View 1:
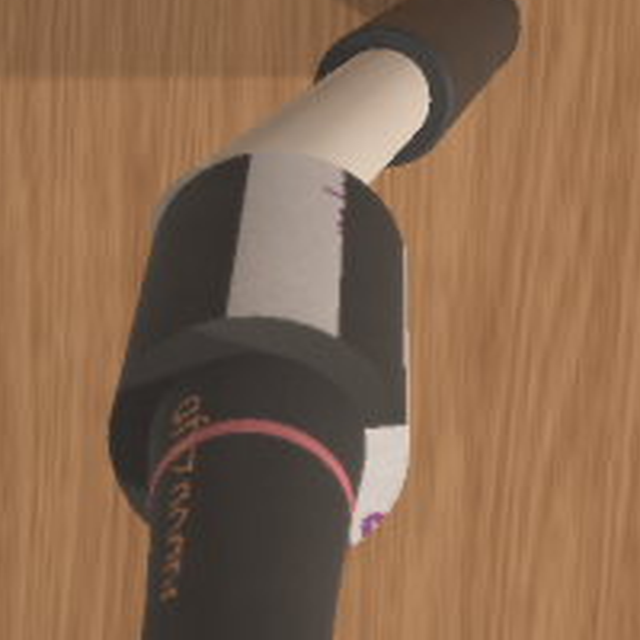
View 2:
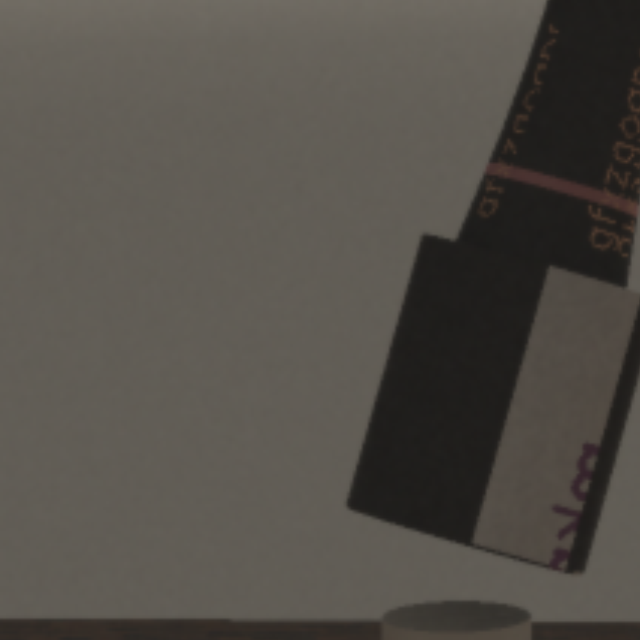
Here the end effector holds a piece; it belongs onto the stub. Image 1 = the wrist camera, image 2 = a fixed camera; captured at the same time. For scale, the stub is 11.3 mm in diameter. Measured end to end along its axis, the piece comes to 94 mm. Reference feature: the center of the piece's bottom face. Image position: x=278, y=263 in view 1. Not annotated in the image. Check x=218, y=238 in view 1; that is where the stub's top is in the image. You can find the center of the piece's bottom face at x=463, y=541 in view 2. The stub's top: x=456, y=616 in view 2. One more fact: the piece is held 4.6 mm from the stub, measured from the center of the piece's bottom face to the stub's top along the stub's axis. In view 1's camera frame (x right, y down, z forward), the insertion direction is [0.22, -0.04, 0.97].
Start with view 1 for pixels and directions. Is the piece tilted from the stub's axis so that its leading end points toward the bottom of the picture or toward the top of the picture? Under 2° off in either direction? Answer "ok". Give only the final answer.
Up

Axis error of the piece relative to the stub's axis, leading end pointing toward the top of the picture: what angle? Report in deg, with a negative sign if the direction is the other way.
17

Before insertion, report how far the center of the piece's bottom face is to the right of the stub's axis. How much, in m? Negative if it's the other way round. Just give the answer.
0.0059
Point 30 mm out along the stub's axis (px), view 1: x=87, y=352
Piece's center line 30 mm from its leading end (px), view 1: x=248, y=531
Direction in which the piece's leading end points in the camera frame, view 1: [0.04, -0.32, 0.95]
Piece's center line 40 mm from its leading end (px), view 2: x=602, y=44
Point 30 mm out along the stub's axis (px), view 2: x=447, y=224
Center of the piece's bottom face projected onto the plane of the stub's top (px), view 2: x=464, y=600
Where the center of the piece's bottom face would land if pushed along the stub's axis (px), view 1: x=292, y=248
